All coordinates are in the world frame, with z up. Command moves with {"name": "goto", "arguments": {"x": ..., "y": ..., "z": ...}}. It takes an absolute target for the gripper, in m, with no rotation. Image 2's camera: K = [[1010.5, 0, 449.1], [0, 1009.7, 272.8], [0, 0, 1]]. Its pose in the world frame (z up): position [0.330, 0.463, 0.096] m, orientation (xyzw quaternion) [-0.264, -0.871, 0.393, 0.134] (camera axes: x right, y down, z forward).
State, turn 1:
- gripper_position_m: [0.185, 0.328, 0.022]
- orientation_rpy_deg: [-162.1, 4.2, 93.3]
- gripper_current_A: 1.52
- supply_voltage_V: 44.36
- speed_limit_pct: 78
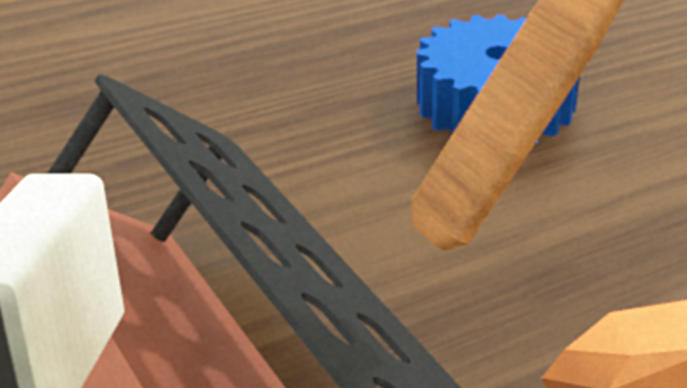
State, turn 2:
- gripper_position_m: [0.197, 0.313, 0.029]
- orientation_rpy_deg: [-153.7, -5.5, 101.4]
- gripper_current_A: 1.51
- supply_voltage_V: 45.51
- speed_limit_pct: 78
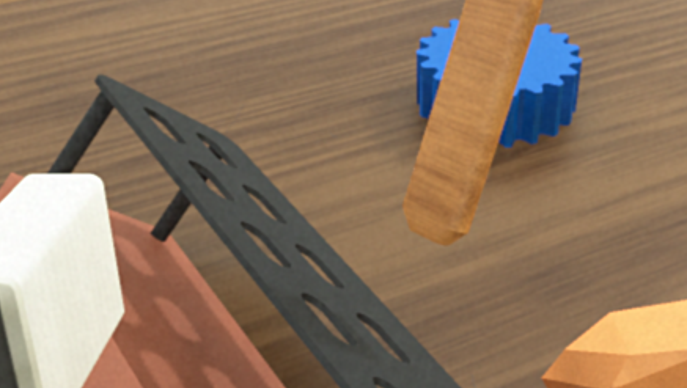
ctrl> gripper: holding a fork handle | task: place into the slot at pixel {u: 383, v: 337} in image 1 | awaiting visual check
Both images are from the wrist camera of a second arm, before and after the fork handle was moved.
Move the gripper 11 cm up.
{"name": "goto", "arguments": {"x": 0.197, "y": 0.313, "z": 0.139}}
